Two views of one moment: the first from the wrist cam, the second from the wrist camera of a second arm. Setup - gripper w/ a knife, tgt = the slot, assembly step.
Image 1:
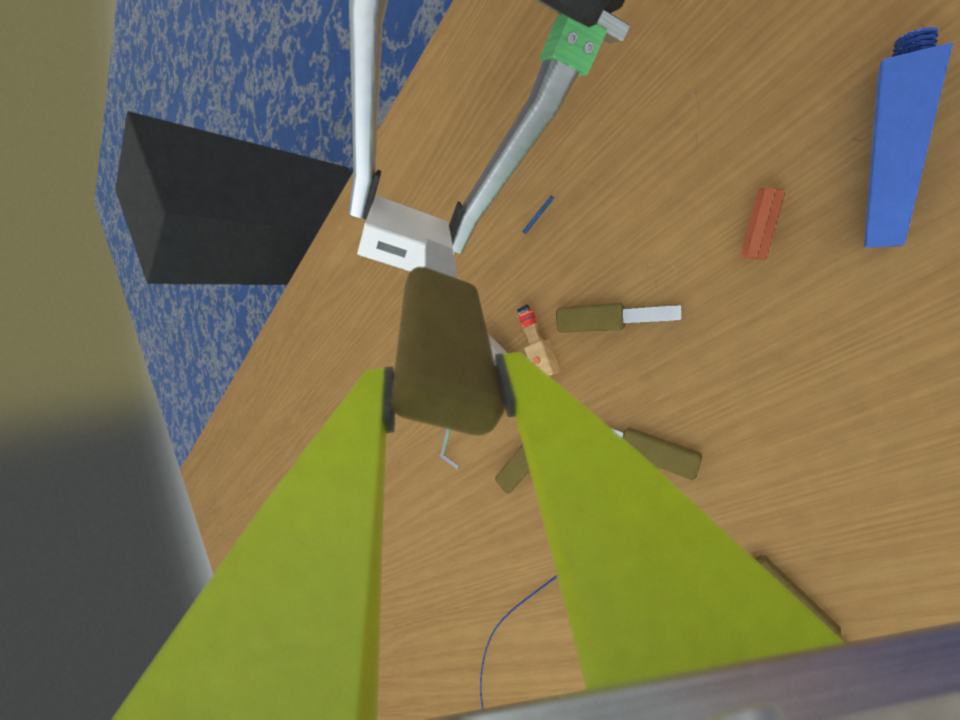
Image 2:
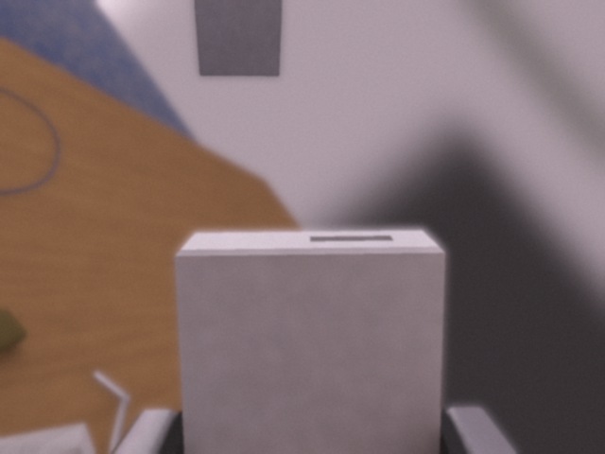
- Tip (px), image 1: (438, 244)
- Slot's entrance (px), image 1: (391, 249)
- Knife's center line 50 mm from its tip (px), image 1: (442, 301)
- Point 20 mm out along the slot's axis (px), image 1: (388, 266)
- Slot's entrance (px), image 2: (351, 238)
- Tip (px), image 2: (239, 76)
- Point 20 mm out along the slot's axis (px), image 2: (351, 108)
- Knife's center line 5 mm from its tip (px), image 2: (239, 34)
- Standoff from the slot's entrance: 23.9 mm
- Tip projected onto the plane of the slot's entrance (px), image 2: (245, 265)
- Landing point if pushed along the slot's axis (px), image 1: (436, 226)
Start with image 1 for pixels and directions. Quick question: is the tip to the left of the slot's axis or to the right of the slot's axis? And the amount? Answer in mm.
Right, 18.7 mm
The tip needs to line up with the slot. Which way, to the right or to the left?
Left
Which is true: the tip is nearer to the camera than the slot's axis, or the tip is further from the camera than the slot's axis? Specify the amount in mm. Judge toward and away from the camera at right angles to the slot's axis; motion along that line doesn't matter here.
Nearer, 11.8 mm
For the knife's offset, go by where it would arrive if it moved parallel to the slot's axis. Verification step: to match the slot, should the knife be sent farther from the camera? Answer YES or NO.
YES
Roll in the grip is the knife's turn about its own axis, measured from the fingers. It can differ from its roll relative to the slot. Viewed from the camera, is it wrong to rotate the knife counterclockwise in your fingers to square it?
No
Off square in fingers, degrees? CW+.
+27°
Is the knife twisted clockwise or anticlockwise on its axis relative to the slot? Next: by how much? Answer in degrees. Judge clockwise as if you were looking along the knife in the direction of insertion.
Clockwise, 2 degrees
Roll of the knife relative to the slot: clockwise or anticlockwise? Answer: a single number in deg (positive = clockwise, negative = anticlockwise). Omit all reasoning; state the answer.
2
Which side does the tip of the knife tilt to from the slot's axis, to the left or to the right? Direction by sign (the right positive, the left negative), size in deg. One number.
1
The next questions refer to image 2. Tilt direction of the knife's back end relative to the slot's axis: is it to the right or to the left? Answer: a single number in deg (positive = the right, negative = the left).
1
